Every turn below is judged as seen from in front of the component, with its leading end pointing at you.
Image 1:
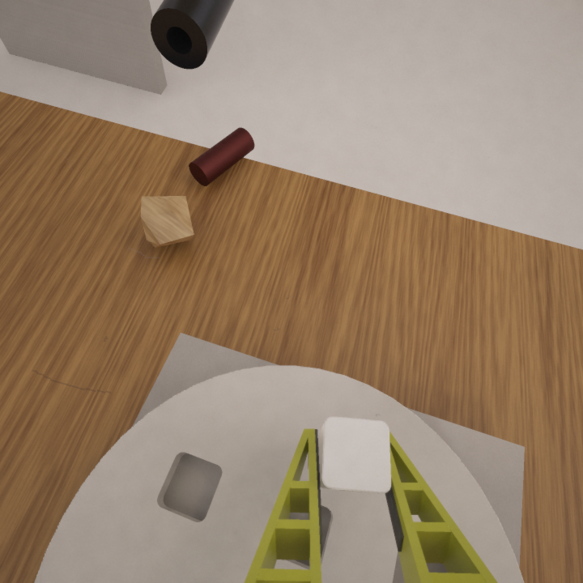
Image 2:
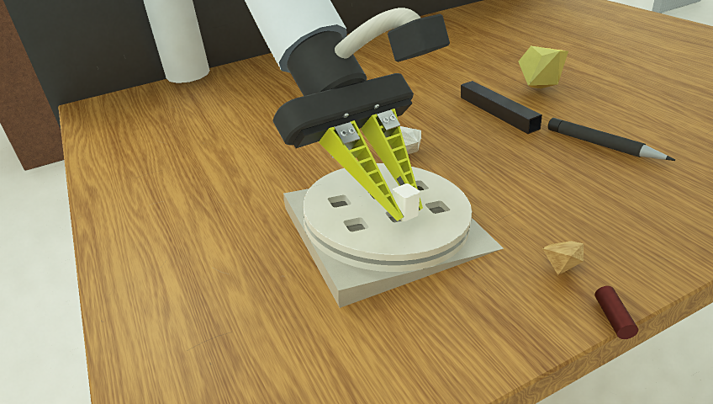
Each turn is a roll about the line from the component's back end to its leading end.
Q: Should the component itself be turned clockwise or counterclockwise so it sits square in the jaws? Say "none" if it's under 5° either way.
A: none
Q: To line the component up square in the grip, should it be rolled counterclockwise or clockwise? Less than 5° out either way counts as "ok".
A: ok
